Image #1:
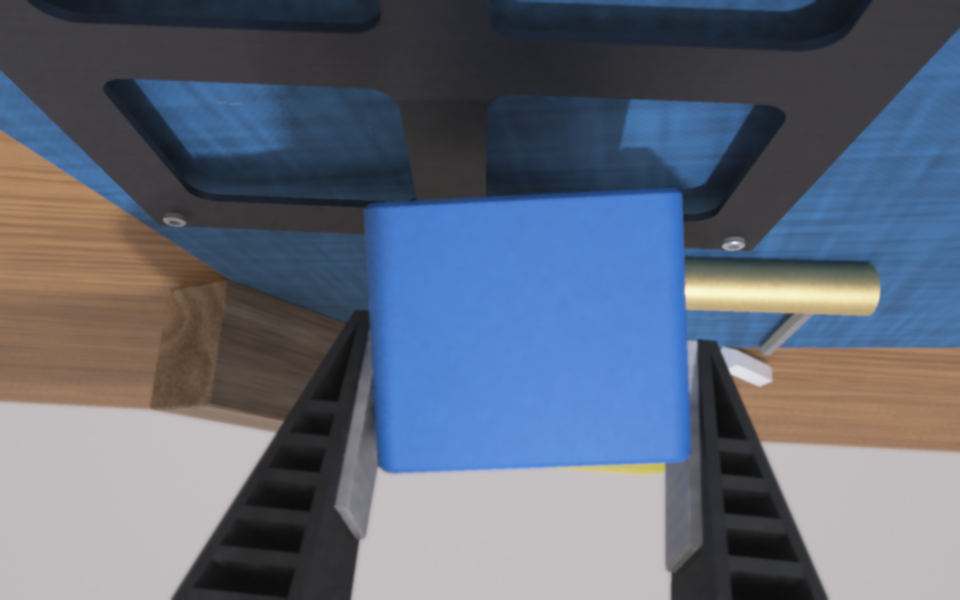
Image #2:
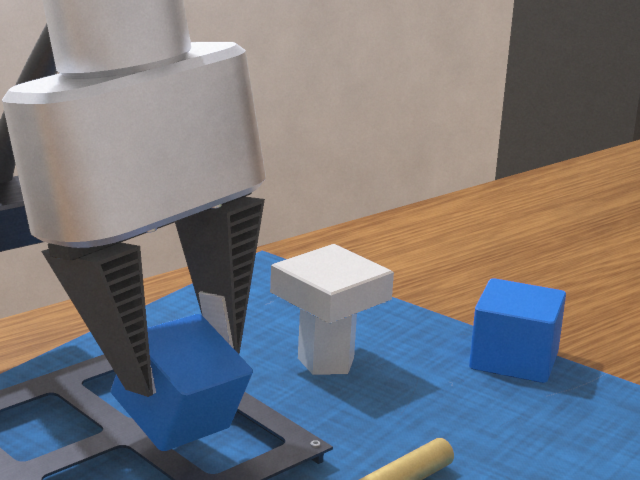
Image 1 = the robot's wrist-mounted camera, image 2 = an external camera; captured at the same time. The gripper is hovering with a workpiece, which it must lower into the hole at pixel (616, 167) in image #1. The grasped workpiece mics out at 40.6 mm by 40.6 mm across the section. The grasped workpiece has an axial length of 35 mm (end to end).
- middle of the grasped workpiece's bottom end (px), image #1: (519, 205)
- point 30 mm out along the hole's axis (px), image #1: (616, 338)
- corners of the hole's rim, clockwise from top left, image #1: (487, 93), (796, 106), (711, 222), (485, 212)
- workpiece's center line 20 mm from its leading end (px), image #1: (525, 339)
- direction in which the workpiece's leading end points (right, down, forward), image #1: [-0.05, -1.00, -0.05]
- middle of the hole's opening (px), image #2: (219, 437)
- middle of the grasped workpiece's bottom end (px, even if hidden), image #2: (170, 409)
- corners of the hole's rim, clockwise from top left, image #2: (149, 432), (227, 401), (289, 441), (211, 476)
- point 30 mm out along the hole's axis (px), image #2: (220, 378)
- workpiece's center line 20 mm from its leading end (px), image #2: (183, 376)
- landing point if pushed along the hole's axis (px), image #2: (170, 436)
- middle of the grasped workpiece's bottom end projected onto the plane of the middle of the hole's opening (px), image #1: (522, 122)

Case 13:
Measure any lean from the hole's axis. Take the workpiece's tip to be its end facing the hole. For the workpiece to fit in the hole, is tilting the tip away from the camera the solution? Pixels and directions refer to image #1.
Yes

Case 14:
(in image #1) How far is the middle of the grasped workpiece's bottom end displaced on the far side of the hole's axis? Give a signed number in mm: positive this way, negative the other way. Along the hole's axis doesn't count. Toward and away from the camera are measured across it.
-15.7

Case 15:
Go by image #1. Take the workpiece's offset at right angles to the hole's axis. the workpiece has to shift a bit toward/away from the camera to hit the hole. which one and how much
away, 15.7 mm

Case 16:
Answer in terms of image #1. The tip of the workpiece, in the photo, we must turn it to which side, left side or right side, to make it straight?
right

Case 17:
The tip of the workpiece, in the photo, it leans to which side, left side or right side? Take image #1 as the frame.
left

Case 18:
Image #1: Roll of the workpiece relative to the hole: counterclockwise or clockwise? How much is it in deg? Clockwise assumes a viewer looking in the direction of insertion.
2 deg counterclockwise

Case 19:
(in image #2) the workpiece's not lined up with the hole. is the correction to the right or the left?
to the right

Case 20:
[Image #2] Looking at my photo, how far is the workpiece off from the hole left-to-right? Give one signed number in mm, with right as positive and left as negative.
-21.9 mm

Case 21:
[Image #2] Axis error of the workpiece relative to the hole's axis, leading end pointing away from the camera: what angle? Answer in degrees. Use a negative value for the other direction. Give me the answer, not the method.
12
